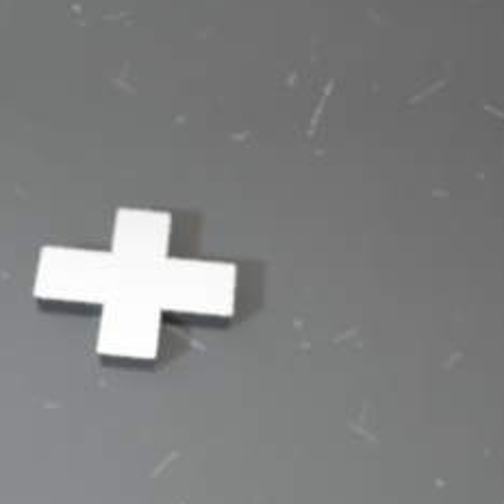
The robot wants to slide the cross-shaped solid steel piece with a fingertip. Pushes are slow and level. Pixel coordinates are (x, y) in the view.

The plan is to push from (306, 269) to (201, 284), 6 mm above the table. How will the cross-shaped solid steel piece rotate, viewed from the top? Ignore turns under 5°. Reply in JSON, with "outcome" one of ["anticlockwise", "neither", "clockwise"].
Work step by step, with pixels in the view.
In the view, it goes mostly left.
The center of mass is at (135, 289).
The push's line passes through the center of mass.
Pushing left, through the center of mass, slides it with almost no turn.
Answer: {"outcome": "neither"}
